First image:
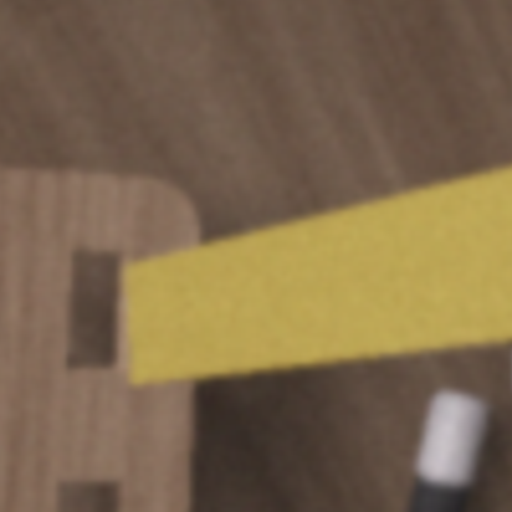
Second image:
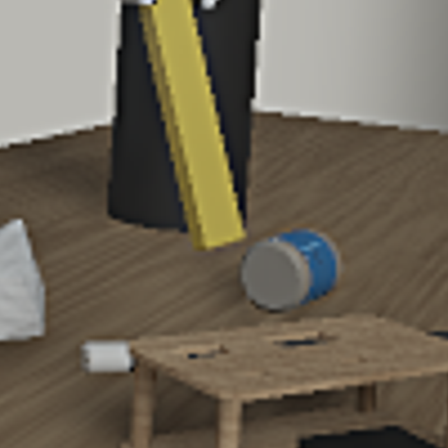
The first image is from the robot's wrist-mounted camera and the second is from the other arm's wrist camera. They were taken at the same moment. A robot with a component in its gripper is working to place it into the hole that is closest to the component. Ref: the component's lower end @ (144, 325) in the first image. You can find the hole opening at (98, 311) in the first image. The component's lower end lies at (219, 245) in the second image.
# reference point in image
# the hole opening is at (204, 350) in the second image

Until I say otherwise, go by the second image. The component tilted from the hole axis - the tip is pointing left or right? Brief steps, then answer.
Tip at (219, 245)
50 mm back along its center line: (172, 38)
If it were straight, that would be at (234, 33)
The difference has a component of 62.3 px left
At about 4.27 px/mm, that's 62.3 / 4.27 = 14.6 mm
Its tail end leans asin(14.6 / 50) = 17° that way, so its tip points right
=> right

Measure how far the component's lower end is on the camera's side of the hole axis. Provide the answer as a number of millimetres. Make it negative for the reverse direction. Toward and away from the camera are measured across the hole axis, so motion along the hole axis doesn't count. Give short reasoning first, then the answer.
The second image: tip at (219, 245), hole at (204, 350)
The first image: tip at (144, 325), hole at (98, 311)
Let g be the gap along the axis, d the offset away from the second image's camera, and s the offset to the right in the second image
s ≈ 1.6 mm
In the second image it looks 24.4 mm out along the axis: 0.96 g + 0.27 d = 24.4
In the first image it looks 5.0 mm out along the axis: 0.26 g + 0.79 d - 0.55 s = 5.0
Solving: g = 25.7 mm, d = -1.0 mm
=> 1.0

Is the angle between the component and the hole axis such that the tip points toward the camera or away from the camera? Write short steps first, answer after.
If it were straight, the component would be seen about 79° from end-on
It's seen about 85° from end-on
Its tail end leans 85 - 79 = 6° away from the camera, so its tip points toward the camera
=> toward
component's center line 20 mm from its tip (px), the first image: (259, 303)
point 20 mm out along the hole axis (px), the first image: (145, 318)
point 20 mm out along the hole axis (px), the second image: (211, 267)
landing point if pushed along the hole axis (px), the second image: (211, 352)
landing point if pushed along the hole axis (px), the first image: (84, 315)

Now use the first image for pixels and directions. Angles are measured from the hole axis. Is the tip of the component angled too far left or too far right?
Too far left
